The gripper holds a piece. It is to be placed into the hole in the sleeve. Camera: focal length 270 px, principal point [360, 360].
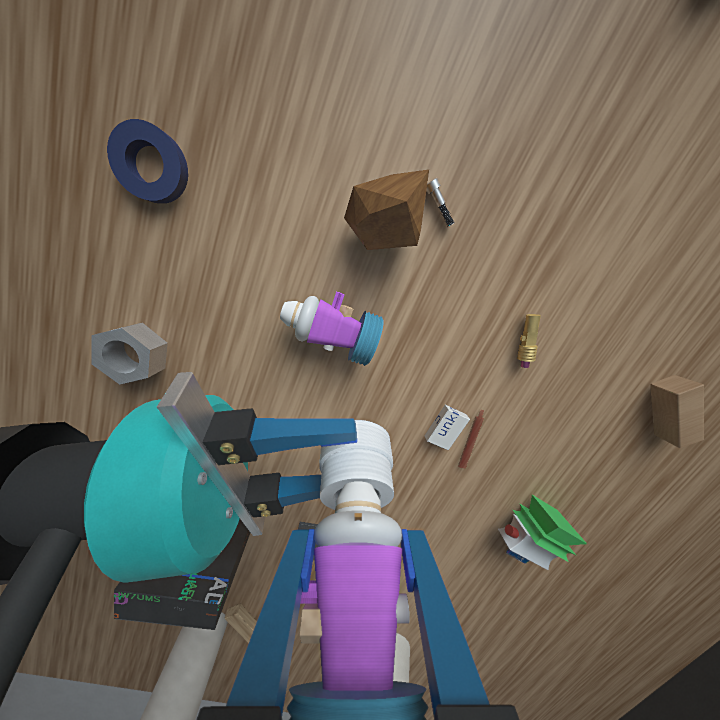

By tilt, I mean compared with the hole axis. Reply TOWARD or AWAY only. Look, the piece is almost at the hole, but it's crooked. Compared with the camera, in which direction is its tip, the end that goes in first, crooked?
TOWARD

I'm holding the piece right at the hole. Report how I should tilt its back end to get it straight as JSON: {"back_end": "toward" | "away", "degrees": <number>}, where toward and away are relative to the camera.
{"back_end": "toward", "degrees": 6}

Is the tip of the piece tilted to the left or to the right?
The tip is tilted to the right.

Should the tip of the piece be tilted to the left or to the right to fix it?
The tip should be tilted to the left.

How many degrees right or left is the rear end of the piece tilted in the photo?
2° left.

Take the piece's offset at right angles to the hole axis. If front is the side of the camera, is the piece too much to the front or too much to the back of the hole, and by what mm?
Too much to the front, 10.8 mm.

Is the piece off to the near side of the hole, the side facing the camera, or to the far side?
near
